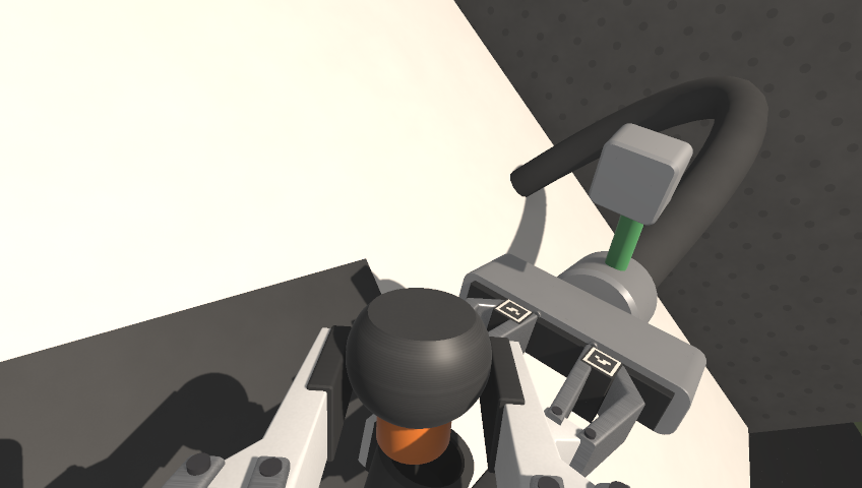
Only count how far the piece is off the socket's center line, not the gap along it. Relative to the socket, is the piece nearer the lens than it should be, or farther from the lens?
Farther
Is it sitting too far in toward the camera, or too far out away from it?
Too far out away from it
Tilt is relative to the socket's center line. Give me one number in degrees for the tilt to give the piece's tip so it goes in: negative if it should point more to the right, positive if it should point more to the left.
+12°
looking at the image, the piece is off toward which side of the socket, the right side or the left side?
the left side
